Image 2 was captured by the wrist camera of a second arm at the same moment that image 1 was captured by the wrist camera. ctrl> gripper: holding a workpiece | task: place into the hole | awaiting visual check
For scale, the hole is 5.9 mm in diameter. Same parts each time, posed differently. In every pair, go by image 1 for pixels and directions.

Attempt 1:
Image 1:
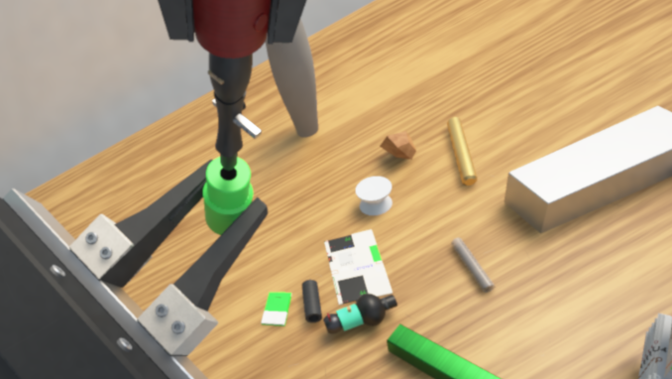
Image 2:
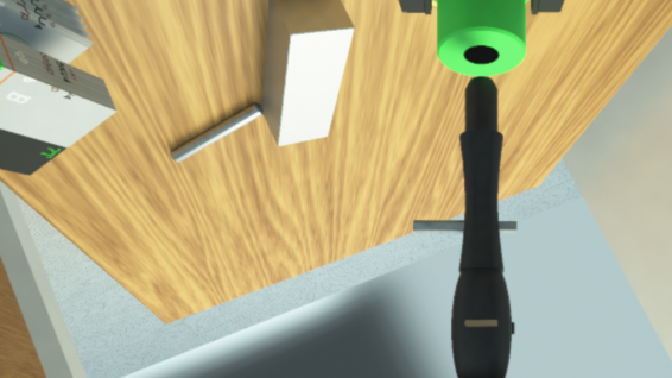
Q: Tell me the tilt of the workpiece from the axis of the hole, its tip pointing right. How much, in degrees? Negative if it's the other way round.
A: 0.0
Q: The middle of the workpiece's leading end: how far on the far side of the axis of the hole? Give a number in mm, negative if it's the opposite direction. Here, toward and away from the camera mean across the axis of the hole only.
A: 0
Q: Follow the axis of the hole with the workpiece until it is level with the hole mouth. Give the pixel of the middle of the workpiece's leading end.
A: (228, 173)

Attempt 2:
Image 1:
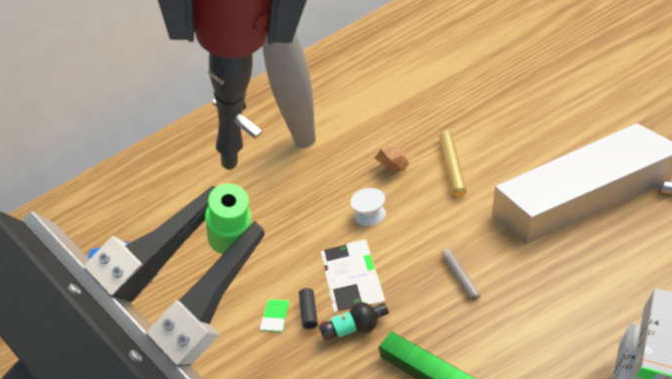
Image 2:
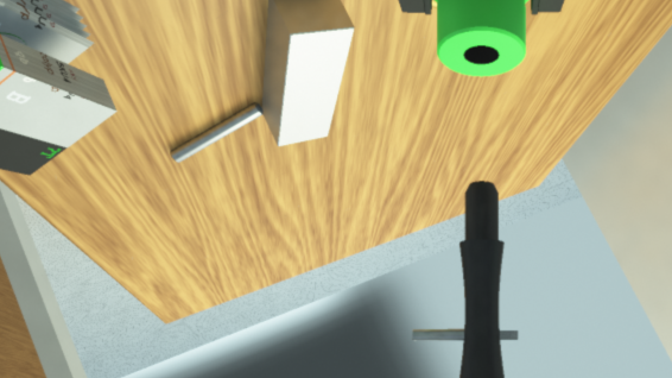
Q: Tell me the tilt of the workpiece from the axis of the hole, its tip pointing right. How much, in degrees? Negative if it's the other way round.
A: 0.1
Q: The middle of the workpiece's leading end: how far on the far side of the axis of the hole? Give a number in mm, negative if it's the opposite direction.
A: 0
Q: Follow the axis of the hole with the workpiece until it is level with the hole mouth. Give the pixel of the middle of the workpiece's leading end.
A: (228, 200)

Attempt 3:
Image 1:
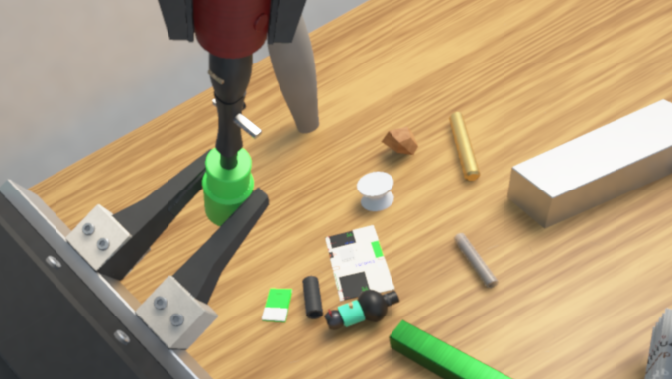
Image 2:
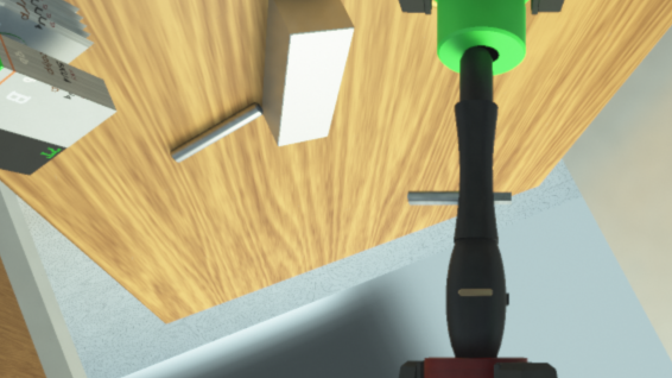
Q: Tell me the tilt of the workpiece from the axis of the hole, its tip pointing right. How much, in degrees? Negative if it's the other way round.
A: 0.0
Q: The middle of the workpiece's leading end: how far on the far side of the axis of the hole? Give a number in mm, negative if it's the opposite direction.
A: -1
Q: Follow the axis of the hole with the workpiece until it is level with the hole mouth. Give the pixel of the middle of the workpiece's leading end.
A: (228, 164)

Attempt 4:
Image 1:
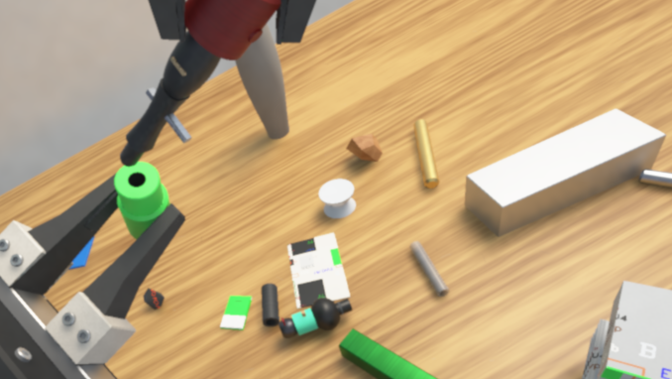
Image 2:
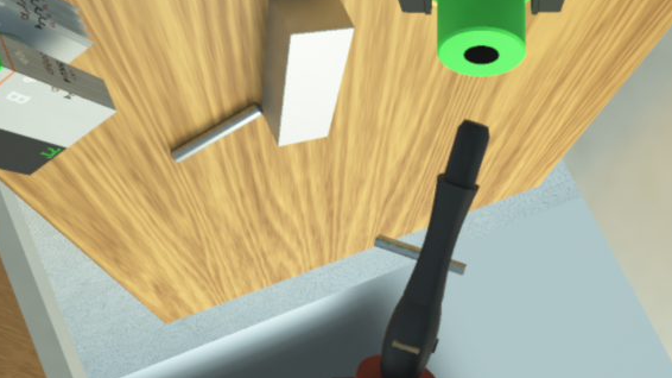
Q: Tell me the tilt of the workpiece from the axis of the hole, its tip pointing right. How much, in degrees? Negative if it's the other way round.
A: -32.8
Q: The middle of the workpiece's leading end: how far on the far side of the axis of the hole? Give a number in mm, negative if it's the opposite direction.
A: -1
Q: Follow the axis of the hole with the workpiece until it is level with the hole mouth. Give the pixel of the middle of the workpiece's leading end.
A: (134, 184)

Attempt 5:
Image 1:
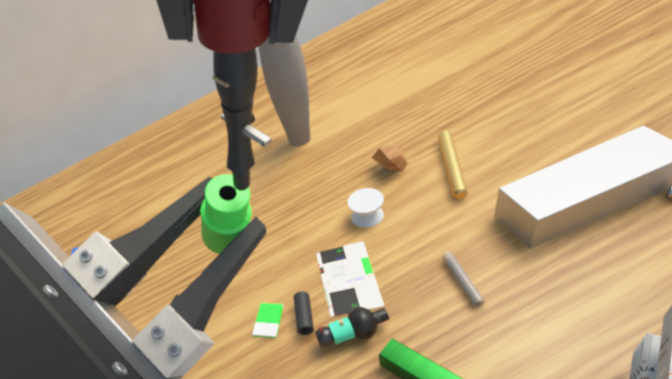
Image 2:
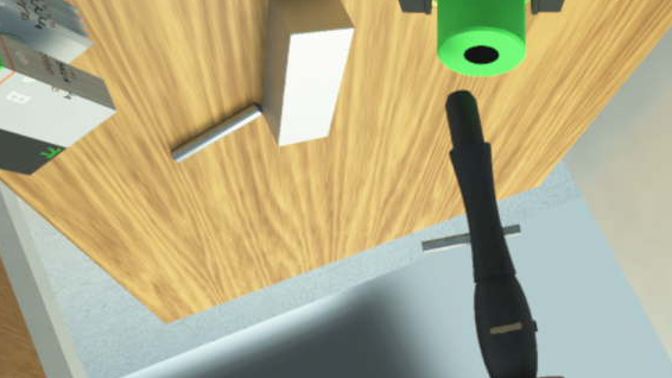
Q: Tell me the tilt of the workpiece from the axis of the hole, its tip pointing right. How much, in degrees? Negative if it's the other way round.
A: 6.8
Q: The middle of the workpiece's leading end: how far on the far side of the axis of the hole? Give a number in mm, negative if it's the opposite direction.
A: -1
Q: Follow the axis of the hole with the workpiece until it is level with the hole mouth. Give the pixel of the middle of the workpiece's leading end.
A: (240, 196)

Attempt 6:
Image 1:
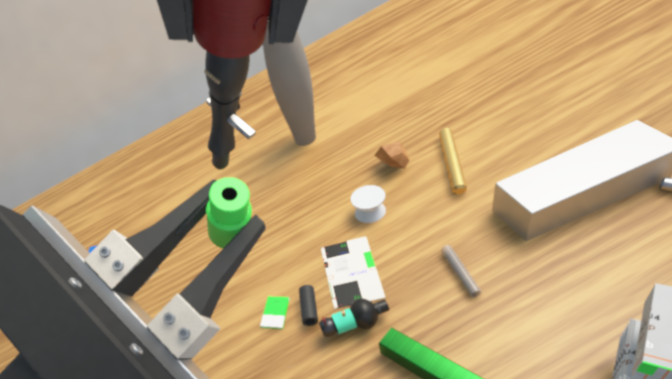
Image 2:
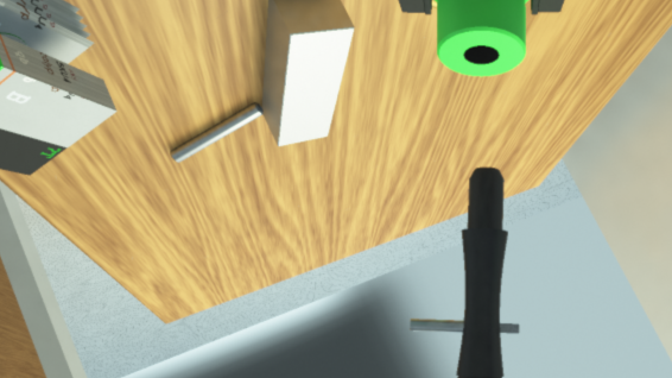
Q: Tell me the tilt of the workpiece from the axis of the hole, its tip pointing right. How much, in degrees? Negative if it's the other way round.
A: -2.7
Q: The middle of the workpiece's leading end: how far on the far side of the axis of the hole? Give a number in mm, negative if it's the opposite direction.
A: -2
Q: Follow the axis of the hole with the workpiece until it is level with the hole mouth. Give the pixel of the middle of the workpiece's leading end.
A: (220, 198)
